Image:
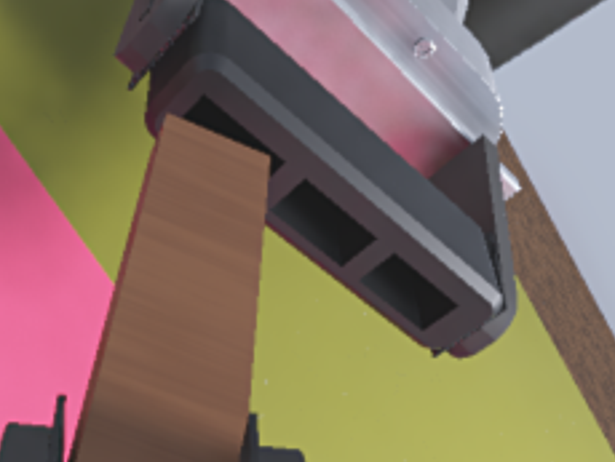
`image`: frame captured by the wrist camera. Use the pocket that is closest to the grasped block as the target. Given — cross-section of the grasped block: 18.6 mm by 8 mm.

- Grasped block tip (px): x=209, y=154
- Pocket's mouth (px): x=228, y=146
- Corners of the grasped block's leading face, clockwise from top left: x=167, y=111, x=270, y=155, x=250, y=194, x=150, y=152
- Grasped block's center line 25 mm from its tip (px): x=195, y=233
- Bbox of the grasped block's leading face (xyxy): [150, 111, 270, 194]
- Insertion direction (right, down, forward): [0.06, -0.73, 0.68]
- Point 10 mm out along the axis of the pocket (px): x=228, y=177
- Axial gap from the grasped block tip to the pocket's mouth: 9.3 mm
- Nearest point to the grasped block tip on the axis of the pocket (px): x=228, y=175
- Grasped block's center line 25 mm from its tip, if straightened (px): x=207, y=242
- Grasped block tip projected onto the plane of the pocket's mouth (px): x=210, y=125

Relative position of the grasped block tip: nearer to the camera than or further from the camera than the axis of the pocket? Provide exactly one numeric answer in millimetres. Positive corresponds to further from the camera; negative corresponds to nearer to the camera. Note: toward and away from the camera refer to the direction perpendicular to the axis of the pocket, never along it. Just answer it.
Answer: -4.1

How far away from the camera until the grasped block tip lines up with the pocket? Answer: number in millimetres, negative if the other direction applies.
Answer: 4.1

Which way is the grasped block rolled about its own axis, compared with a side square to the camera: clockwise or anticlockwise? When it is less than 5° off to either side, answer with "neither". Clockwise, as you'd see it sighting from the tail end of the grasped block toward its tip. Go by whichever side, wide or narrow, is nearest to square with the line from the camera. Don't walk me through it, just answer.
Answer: Clockwise

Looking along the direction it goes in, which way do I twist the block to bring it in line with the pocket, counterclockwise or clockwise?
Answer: Twist it 19° clockwise.

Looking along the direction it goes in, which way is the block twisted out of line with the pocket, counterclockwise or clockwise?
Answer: It's twisted 19° counterclockwise out of line.

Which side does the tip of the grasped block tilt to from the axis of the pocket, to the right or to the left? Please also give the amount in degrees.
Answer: 4° right

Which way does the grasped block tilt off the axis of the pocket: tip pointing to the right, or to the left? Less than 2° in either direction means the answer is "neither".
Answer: Right

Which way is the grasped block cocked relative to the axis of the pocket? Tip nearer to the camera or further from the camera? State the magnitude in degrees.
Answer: 4° further

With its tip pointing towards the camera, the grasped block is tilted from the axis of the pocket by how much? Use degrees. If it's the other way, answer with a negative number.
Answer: -4
